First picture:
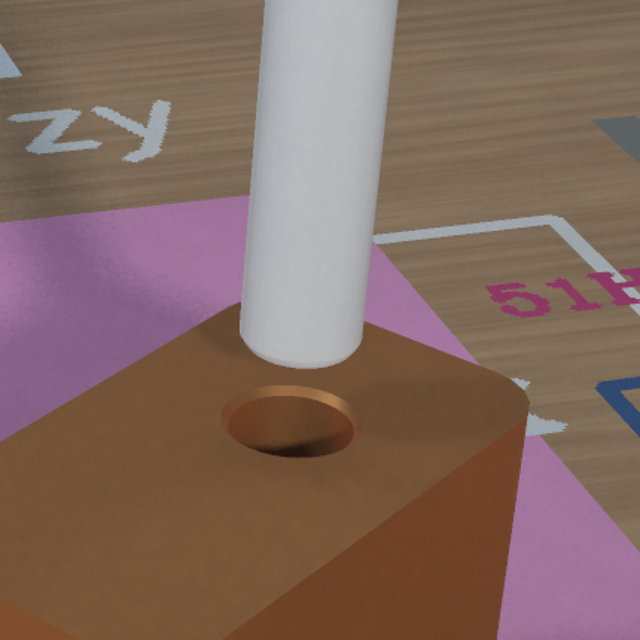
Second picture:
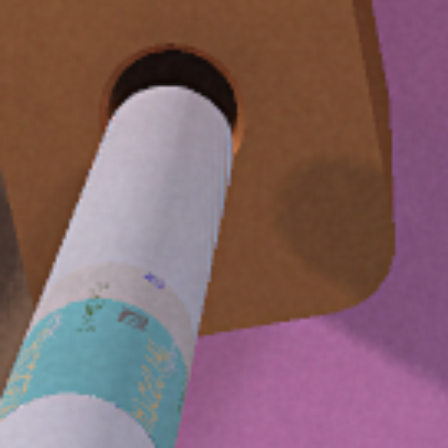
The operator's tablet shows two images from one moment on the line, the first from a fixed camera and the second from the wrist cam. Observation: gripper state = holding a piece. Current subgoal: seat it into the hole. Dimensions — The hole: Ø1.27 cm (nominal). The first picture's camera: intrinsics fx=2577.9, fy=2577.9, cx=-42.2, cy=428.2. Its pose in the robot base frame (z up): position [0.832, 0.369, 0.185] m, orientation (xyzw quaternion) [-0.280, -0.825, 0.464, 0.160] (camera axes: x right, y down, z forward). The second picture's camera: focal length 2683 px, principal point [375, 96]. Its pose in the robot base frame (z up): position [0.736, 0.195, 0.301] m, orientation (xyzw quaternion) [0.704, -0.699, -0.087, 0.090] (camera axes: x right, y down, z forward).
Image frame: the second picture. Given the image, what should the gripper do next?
Move the piece 0.5 mm left. Then guide it straight in.
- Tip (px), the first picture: [299, 340]
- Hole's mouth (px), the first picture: [291, 420]
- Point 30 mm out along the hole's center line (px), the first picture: [314, 150]
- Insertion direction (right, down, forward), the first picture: [0.00, 0.85, 0.52]
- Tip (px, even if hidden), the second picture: [169, 146]
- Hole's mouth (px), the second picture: [172, 116]
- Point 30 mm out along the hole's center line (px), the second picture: [147, 205]
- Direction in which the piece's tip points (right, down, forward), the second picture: [0.01, -0.25, 0.97]
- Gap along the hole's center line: 8.9 mm
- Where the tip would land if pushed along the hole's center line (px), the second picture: [176, 122]
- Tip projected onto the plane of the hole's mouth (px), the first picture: [293, 417]

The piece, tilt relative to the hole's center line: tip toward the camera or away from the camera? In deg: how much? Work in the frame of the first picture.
0°
